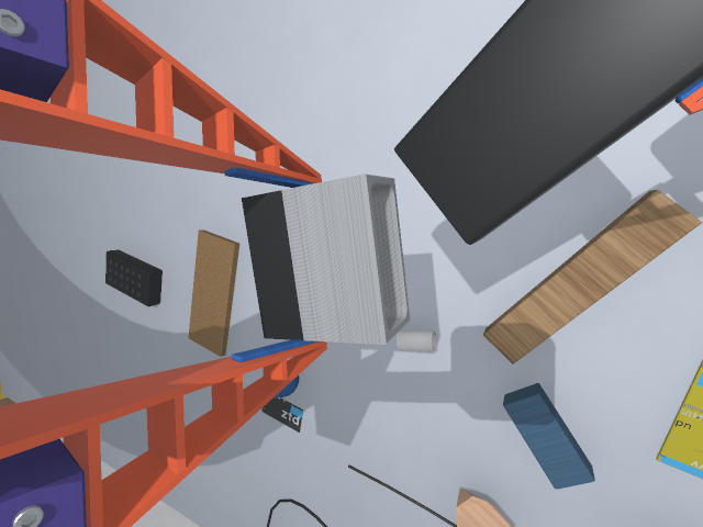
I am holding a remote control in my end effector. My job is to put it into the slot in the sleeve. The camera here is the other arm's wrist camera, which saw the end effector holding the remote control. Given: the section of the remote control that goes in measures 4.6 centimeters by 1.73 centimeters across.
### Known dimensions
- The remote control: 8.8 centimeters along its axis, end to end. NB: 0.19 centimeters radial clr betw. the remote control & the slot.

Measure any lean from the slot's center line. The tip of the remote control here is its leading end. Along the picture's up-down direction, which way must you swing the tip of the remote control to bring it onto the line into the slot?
Upward
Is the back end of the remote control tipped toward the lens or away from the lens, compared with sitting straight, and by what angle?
Toward the lens, 13°
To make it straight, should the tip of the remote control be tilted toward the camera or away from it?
The tip should be tilted 13° toward the camera.
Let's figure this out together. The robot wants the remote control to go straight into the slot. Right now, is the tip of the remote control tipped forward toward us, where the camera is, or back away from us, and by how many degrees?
Back away from us, 13 degrees.
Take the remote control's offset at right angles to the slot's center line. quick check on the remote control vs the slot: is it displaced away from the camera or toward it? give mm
away from the camera, 21.0 mm
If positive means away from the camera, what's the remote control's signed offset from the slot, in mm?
+21.0 mm
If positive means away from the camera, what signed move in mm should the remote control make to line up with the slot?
-21.0 mm
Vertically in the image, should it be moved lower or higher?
Lower
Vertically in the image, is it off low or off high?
High
